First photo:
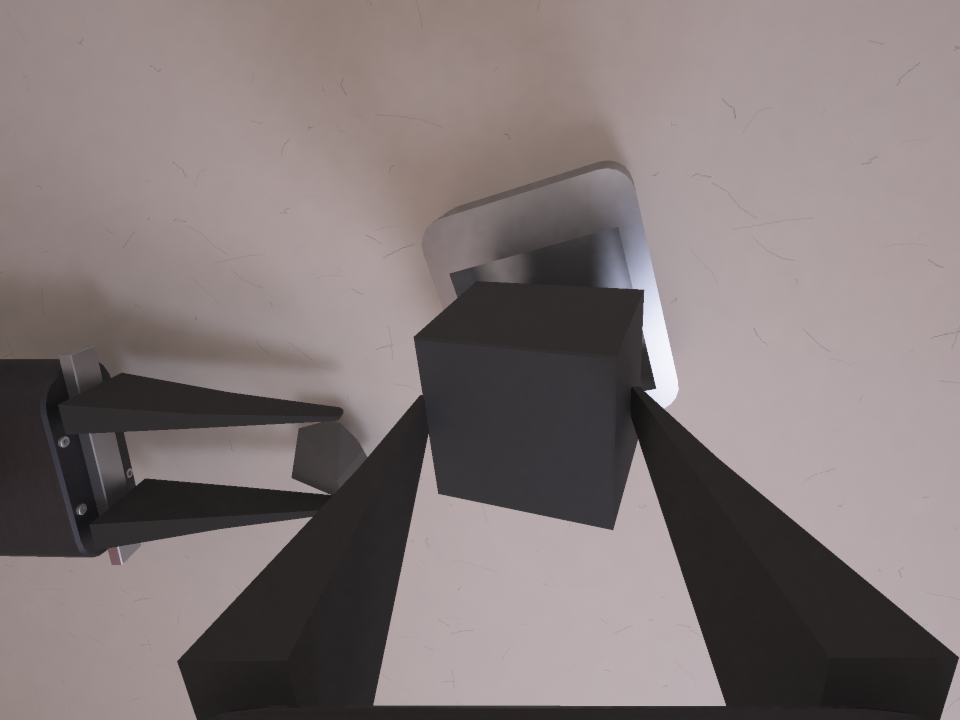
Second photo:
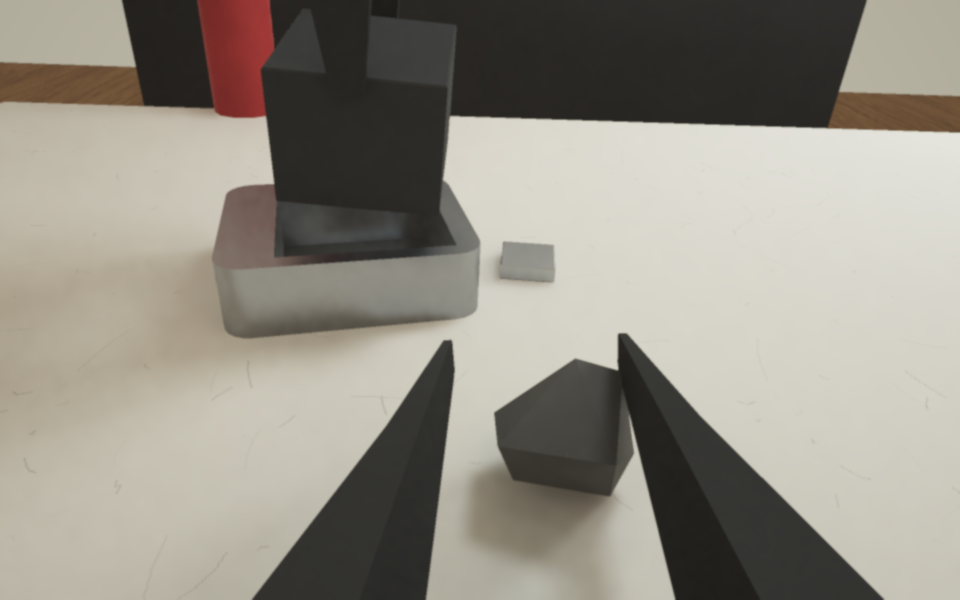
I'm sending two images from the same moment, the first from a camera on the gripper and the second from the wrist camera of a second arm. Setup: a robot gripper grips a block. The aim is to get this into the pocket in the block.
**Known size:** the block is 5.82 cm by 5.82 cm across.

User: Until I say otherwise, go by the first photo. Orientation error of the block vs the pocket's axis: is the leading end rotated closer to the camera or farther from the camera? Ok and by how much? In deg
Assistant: 6 deg closer

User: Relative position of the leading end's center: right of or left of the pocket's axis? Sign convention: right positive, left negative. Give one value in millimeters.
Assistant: +4.5

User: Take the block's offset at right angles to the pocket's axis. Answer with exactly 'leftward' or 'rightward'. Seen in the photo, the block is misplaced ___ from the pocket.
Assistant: rightward

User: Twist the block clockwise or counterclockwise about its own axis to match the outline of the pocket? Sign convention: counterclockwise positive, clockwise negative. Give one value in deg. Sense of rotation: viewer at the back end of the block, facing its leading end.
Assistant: +14

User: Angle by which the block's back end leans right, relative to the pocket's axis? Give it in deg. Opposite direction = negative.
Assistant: -9

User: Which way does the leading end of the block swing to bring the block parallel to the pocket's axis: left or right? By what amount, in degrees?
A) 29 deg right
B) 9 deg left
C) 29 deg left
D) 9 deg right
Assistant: B

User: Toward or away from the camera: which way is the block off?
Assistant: Away from the camera
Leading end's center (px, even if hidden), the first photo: (558,360)
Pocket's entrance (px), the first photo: (553,331)
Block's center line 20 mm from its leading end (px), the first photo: (542,387)
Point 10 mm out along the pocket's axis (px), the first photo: (550,341)
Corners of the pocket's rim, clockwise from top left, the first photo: (449,273), (618,226), (656,388), (499,417)
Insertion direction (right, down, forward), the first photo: [0.21, -0.41, 0.89]
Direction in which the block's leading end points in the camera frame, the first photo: [0.38, -0.45, 0.81]
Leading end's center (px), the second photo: (369,169)
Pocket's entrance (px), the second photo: (360,215)
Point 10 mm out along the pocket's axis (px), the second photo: (358,192)
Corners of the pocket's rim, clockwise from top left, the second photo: (277,190), (426,183), (456,245), (273,257)
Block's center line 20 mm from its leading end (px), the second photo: (369,121)
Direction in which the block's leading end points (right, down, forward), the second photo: [-0.10, 0.75, 0.65]
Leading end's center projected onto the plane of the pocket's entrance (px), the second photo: (371,212)
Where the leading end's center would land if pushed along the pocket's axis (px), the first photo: (562,341)

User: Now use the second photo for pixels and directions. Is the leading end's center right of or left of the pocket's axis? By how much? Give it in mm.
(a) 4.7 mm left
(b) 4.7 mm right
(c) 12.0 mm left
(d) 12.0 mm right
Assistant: b

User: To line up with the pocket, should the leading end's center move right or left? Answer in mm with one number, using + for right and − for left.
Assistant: -4.7

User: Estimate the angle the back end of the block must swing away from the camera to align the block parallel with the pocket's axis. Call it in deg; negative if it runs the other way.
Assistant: +11

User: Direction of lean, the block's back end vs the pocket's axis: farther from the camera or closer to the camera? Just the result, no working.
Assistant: Closer
